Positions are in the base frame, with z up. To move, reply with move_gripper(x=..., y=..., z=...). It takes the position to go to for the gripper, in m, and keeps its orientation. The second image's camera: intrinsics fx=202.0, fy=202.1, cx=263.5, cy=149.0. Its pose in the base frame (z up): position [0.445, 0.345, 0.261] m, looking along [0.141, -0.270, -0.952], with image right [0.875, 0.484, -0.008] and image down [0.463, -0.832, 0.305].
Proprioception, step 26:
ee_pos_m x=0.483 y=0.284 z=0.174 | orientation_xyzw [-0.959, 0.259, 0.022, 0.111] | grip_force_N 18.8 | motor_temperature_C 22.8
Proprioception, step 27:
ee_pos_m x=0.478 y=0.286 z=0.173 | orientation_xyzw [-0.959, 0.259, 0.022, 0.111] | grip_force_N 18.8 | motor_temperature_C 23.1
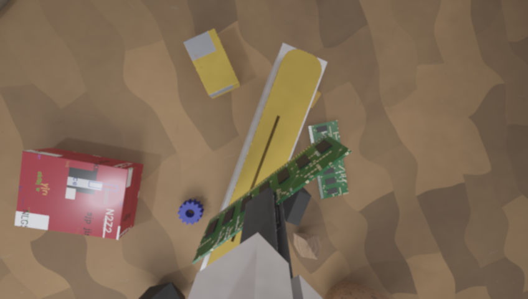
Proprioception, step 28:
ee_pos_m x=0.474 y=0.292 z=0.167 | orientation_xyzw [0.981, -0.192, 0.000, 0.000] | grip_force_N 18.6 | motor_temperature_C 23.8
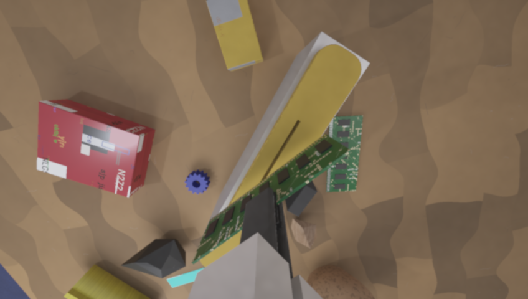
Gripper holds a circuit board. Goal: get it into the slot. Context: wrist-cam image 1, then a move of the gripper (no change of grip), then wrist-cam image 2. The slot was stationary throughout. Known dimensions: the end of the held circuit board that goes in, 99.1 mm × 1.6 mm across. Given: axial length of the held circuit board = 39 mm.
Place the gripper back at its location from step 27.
move_gripper(x=0.478, y=0.286, z=0.173)

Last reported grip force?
18.6 N

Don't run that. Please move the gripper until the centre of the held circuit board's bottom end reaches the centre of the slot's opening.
move_gripper(x=0.474, y=0.287, z=0.161)
